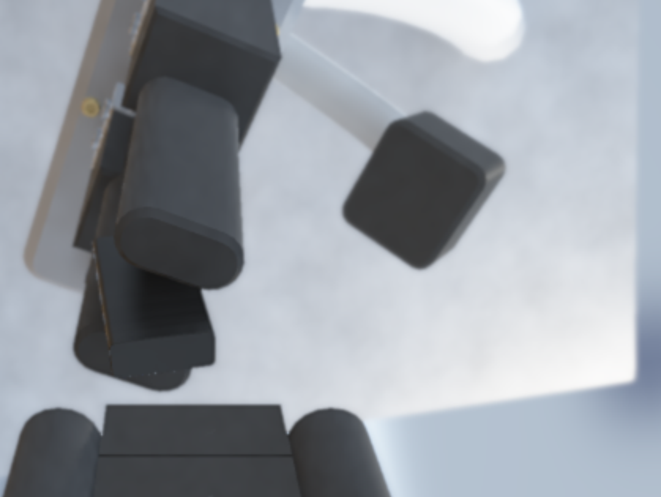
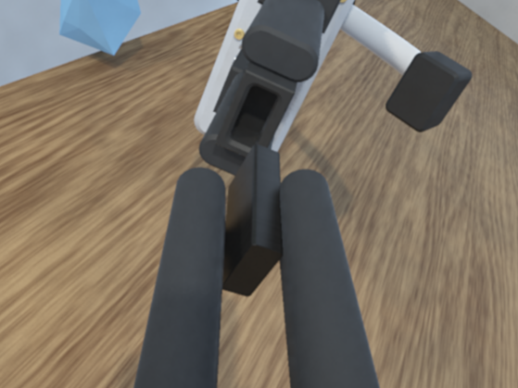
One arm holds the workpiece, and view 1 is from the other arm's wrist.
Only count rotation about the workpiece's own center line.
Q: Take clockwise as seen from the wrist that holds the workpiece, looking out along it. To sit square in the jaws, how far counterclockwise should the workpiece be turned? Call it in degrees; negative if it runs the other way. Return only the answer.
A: 23
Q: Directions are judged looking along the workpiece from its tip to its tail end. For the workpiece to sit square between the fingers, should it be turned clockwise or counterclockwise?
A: clockwise
